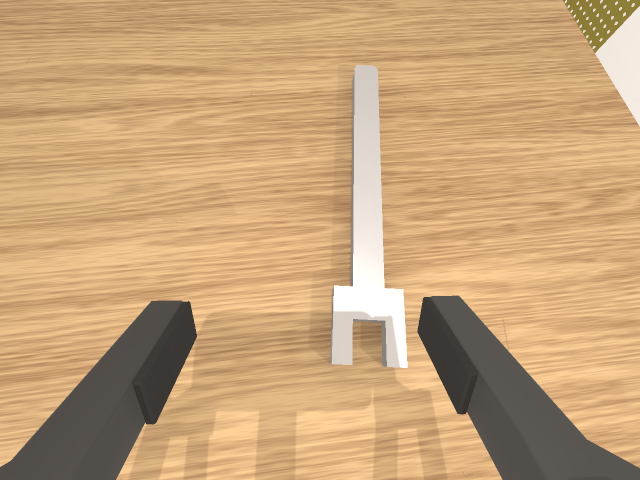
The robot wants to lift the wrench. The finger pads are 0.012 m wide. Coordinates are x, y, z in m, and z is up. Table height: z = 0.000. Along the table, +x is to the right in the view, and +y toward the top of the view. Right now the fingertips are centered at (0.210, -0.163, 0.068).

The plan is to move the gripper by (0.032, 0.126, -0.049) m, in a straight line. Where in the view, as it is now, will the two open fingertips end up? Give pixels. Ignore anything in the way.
(315, 101) and (420, 102)

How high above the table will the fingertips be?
0.019 m

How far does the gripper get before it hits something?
All the way
